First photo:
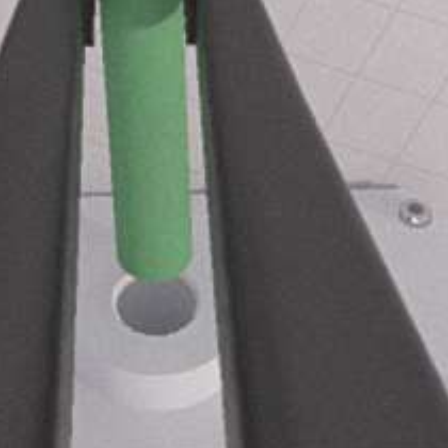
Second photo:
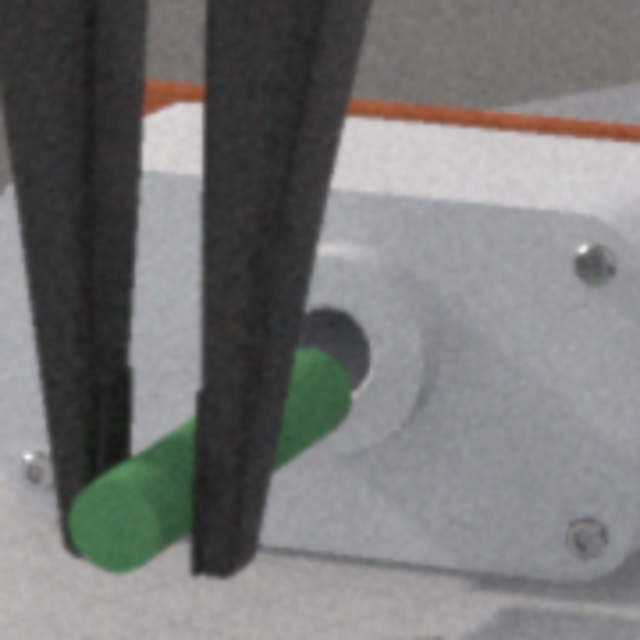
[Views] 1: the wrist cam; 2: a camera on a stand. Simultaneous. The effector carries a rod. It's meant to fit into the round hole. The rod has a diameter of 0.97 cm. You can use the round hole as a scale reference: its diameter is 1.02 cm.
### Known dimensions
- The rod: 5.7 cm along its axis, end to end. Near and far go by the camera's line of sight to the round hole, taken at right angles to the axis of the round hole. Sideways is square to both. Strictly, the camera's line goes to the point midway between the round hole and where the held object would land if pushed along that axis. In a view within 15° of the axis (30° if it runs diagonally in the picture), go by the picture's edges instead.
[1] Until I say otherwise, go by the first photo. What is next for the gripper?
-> Move the rod 3.3 mm towards the camera. Then slide it straight in.
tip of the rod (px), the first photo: (154, 252)
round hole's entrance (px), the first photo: (155, 299)
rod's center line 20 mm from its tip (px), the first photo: (147, 127)
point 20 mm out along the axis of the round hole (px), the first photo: (154, 178)
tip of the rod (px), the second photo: (311, 392)
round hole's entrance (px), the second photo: (327, 354)
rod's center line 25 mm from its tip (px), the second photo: (229, 448)
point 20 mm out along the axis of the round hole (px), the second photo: (258, 393)
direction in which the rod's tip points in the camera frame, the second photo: [0.33, -0.28, 0.90]
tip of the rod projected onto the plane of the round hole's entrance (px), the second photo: (326, 383)
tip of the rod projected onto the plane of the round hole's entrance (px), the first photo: (155, 279)
